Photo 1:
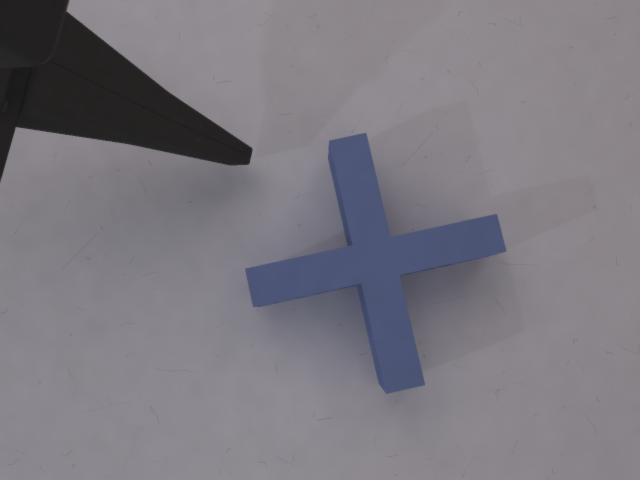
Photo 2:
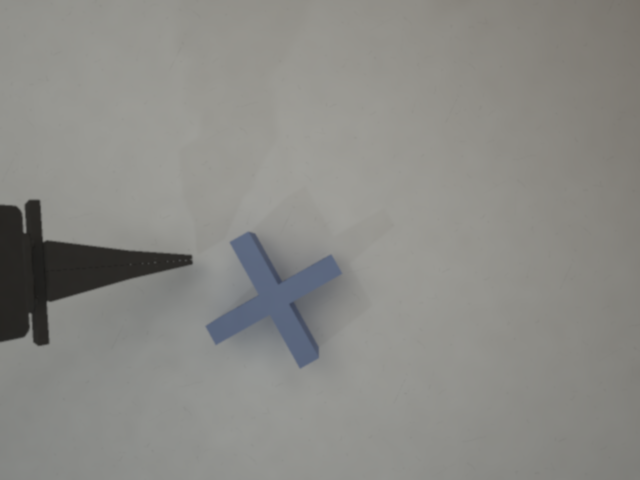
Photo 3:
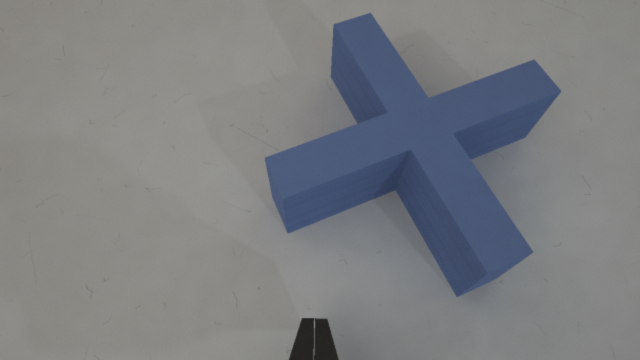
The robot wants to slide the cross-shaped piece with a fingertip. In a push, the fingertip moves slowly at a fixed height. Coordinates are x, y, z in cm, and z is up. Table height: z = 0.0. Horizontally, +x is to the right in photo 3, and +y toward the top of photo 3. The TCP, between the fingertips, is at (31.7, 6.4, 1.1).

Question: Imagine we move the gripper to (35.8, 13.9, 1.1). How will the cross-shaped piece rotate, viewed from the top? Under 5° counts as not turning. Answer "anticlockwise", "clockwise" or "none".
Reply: none

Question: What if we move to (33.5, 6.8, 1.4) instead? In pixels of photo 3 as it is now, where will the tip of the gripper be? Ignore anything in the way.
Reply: (372, 319)

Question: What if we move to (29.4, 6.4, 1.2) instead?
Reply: (241, 333)
